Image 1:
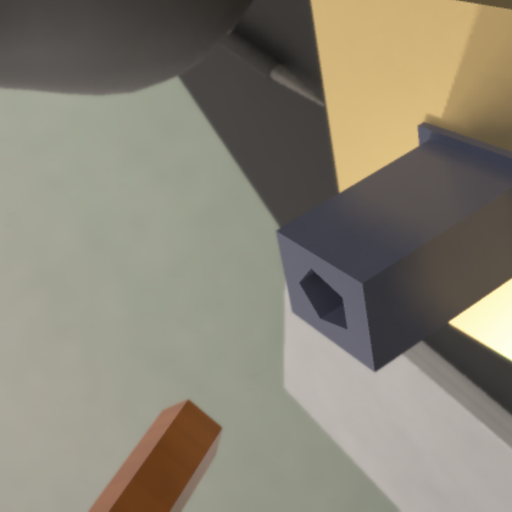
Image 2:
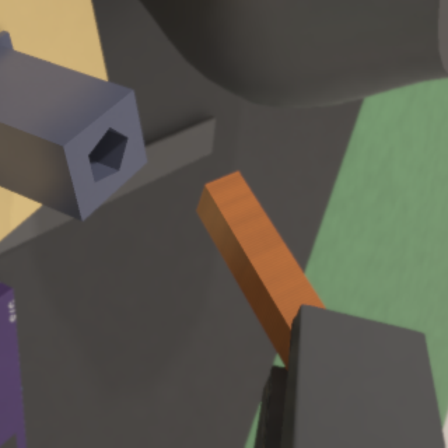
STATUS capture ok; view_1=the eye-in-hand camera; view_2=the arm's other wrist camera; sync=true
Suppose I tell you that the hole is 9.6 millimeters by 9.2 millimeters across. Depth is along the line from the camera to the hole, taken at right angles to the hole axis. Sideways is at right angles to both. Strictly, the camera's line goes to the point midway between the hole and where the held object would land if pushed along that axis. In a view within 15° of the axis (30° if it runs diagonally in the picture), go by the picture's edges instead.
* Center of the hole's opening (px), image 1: [323, 299]
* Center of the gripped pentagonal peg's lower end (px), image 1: [193, 427]
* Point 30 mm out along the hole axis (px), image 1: [149, 409]
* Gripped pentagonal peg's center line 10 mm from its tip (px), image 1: [157, 479]
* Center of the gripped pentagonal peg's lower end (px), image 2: [222, 193]
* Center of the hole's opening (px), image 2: [108, 154]
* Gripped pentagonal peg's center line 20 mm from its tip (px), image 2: [284, 295]
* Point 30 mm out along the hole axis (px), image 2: [257, 211]
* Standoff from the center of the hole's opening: 25.8 mm
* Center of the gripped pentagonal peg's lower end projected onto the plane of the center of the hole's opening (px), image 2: [92, 145]
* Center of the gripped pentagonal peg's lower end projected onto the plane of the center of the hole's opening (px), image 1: [341, 330]
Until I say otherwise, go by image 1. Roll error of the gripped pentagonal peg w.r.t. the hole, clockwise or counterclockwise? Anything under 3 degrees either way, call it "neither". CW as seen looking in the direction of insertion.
Clockwise
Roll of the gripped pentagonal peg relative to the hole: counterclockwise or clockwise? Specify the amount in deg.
Clockwise, 15 degrees
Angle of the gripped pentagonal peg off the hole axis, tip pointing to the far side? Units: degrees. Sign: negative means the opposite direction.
28
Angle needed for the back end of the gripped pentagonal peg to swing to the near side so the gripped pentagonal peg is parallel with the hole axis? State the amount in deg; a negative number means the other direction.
-28
